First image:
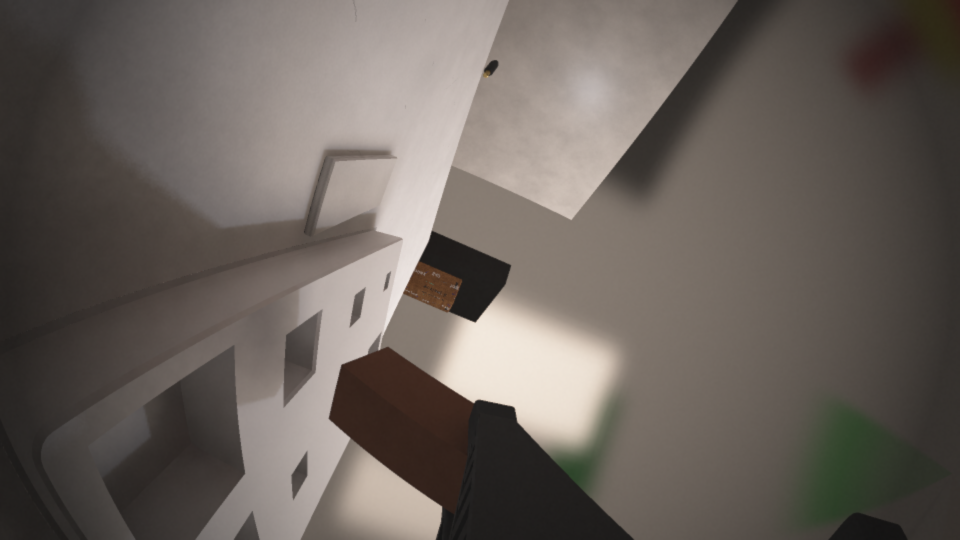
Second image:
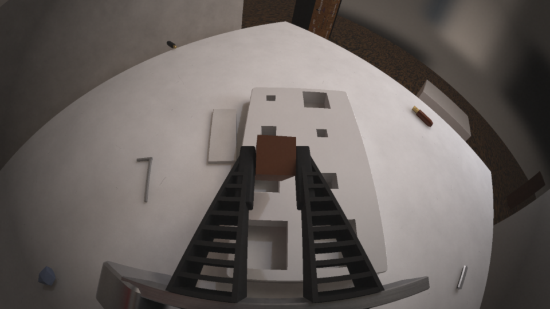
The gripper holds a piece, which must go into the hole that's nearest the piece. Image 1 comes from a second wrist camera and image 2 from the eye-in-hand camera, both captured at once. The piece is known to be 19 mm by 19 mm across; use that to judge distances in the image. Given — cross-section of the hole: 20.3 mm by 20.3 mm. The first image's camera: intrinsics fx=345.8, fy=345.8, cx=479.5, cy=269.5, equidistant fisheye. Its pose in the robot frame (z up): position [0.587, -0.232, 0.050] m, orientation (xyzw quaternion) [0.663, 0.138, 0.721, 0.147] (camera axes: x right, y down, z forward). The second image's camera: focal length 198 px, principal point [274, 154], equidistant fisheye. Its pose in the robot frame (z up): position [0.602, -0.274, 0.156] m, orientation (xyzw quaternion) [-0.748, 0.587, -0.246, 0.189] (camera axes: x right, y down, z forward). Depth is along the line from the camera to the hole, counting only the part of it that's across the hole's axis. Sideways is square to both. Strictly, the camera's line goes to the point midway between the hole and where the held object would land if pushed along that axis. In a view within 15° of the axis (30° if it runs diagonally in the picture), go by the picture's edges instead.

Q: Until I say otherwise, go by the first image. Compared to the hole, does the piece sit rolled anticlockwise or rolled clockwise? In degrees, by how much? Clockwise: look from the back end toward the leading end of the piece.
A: anticlockwise, 2°

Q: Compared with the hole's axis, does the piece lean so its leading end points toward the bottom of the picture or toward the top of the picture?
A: up

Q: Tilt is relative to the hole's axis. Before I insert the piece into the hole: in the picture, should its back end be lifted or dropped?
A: Lifted

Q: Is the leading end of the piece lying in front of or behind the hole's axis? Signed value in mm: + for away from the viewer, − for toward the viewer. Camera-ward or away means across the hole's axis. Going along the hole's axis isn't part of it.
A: 2.2

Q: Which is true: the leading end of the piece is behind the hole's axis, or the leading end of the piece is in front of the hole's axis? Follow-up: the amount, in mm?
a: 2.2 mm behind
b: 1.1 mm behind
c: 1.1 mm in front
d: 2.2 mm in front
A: a

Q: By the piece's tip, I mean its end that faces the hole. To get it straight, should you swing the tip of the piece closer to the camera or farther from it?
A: closer
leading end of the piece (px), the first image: [358, 382]
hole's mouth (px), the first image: [302, 356]
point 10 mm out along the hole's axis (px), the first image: [334, 367]
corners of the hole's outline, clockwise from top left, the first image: [287, 337], [321, 312], [314, 371], [284, 403]
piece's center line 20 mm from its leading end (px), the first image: [415, 425]
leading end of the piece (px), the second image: [268, 167]
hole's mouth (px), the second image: [265, 179]
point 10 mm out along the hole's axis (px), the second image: [264, 173]
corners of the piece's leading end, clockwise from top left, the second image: [255, 153], [282, 154], [281, 181], [254, 180]
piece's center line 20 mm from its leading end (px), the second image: [271, 162]
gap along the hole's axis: 17.0 mm
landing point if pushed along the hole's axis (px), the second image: [268, 178]
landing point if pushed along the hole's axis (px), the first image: [303, 363]

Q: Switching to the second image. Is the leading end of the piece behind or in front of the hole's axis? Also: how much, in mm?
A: behind, 0.6 mm
